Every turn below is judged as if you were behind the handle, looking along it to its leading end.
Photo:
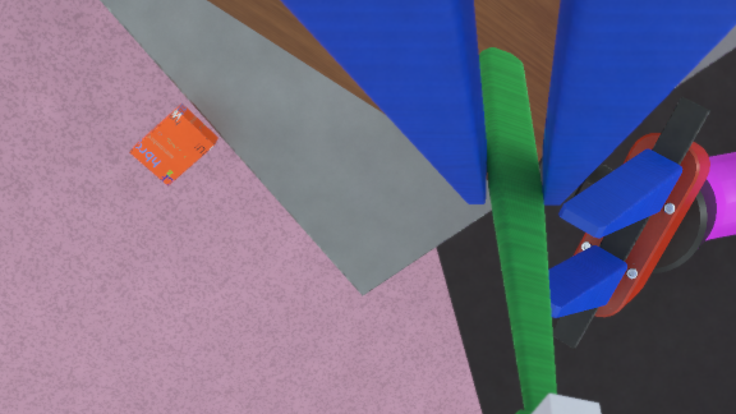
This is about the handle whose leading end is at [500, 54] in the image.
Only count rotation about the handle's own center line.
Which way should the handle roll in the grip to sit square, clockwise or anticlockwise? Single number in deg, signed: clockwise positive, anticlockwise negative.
-24
